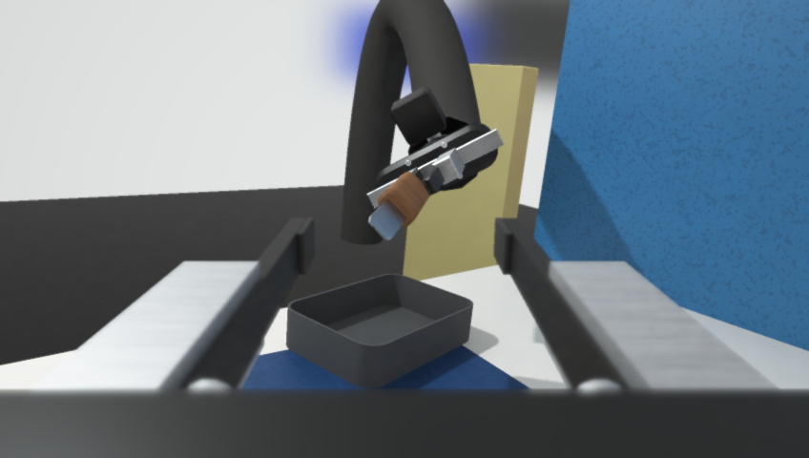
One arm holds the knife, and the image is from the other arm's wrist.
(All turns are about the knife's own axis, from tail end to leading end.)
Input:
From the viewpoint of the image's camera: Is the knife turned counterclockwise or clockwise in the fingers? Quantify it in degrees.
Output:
counterclockwise, 17°

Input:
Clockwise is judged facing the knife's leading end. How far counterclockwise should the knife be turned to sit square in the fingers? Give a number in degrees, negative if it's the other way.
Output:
-17

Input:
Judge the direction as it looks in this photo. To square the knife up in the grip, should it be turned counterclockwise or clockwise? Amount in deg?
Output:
clockwise, 17°

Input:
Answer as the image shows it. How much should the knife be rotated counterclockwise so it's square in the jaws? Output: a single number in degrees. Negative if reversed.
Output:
-17
